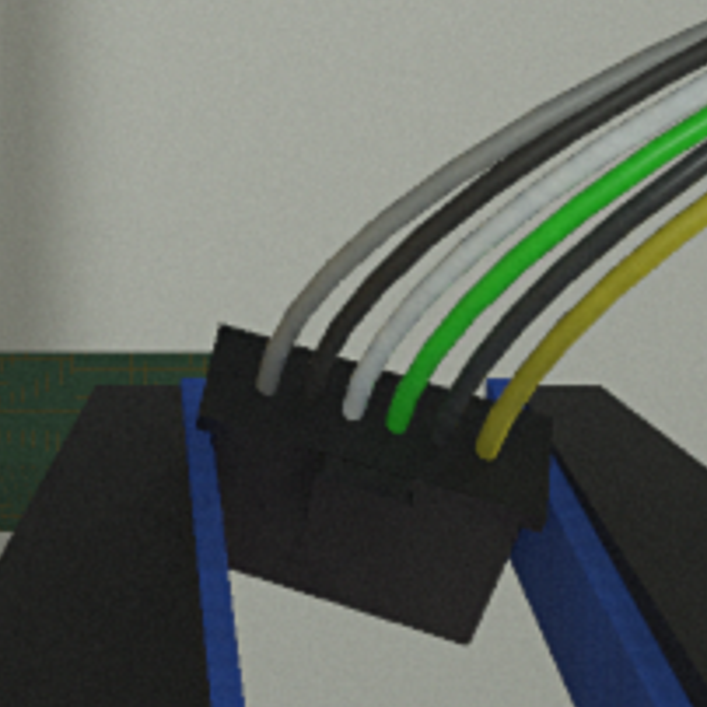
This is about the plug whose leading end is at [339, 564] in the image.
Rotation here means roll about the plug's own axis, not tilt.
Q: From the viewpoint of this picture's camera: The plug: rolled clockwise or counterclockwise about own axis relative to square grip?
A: clockwise
